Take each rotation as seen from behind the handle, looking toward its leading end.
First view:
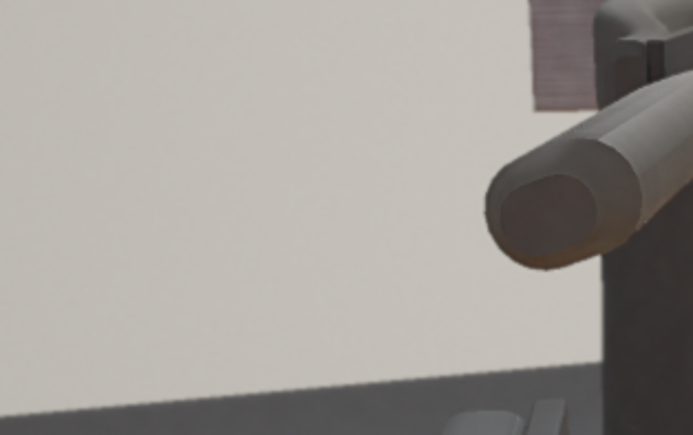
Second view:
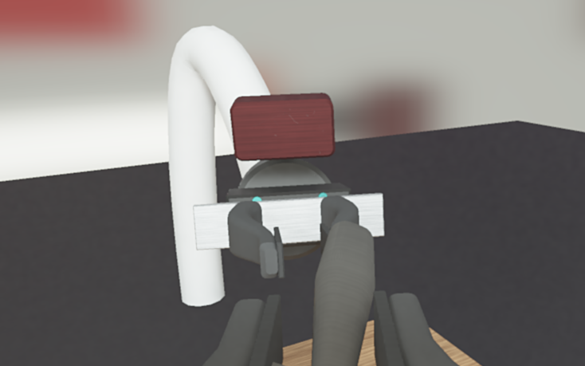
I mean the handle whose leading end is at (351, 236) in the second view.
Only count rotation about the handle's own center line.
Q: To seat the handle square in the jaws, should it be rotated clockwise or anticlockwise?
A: Anticlockwise
